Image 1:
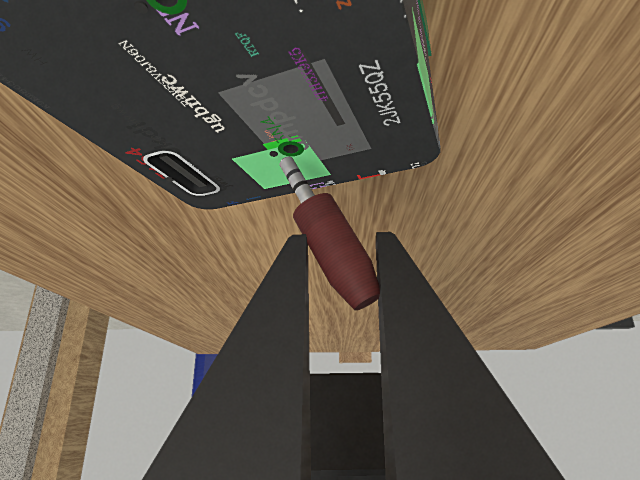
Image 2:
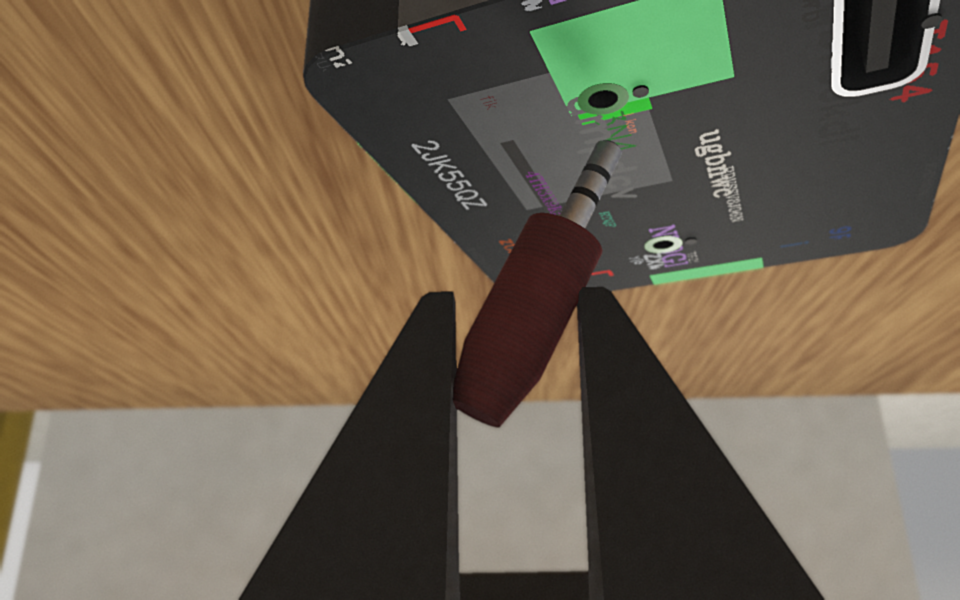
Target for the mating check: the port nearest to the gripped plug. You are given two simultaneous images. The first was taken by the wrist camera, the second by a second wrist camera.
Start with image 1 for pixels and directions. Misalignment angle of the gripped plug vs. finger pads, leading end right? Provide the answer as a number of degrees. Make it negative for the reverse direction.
-27
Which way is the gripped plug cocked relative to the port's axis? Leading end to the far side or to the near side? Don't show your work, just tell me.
Far side
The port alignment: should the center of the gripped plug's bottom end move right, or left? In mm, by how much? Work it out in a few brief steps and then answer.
Leading end at (285, 160), port at (290, 148)
Gap along the axis ≈ 5.0 mm
Pushed straight in, it lands at (285, 142)
Its miss has a component of 5.3 px left
Scale that way ≈ 4.21 px/mm
Offset = 5.3 / 4.21 = 1.3 mm
Final answer: 1.3 mm right
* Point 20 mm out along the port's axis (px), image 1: (289, 224)
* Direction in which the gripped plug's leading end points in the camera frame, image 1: [-0.46, -0.81, 0.37]
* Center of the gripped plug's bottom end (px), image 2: (610, 146)
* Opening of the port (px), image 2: (603, 99)
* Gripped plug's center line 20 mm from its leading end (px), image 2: (543, 278)
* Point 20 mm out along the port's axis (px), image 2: (614, 243)
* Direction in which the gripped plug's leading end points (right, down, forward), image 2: [0.45, -0.84, 0.30]
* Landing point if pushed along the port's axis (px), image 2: (607, 113)
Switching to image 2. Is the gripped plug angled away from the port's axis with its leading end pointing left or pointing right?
Right
